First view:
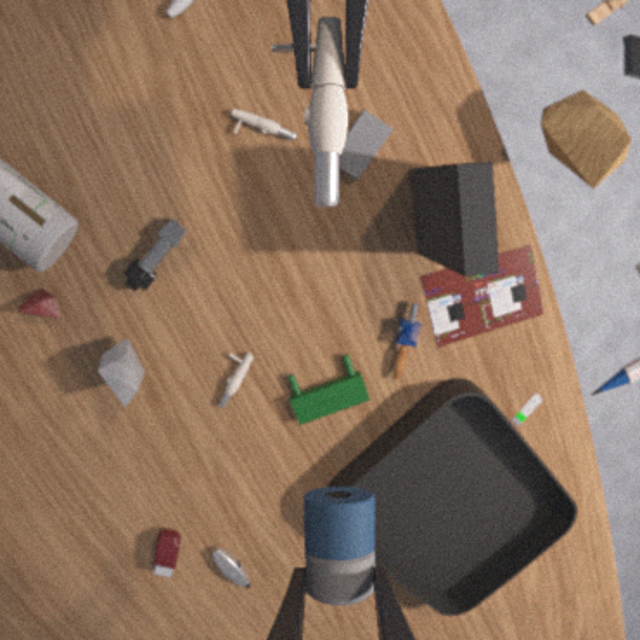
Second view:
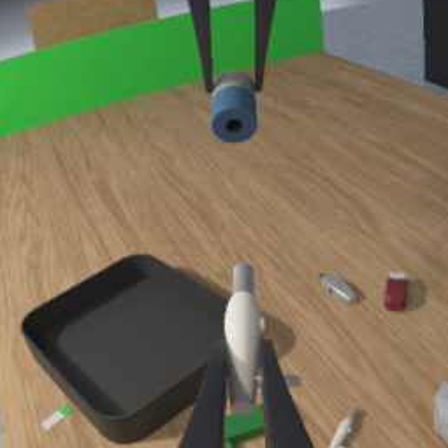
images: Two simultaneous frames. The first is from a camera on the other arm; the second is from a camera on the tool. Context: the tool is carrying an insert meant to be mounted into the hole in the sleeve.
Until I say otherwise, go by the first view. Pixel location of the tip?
(325, 206)
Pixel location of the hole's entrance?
(338, 494)
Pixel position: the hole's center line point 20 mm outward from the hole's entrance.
(337, 405)
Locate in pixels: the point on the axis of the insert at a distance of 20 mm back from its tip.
(327, 116)
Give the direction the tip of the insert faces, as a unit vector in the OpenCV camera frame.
[-0.02, 0.95, 0.30]
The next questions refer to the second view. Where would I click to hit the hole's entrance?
(234, 126)
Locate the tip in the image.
(243, 268)
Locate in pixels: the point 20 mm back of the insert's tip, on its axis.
(243, 325)
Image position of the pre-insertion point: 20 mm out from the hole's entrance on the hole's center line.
(234, 165)
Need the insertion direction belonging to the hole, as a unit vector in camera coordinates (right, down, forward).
[-0.03, -0.72, 0.70]
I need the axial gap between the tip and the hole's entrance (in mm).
63.0
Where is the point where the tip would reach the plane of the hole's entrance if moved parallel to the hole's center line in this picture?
(240, 118)
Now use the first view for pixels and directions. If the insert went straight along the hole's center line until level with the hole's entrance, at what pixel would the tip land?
(328, 498)
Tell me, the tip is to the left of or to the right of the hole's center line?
Left
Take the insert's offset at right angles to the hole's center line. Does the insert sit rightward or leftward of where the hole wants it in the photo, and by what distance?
Leftward, 2.2 mm
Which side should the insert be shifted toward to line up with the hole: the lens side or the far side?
the far side
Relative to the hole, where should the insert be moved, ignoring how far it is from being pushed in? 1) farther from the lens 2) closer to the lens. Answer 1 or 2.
1
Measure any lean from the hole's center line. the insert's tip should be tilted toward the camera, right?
yes
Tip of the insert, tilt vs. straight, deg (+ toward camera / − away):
-11°
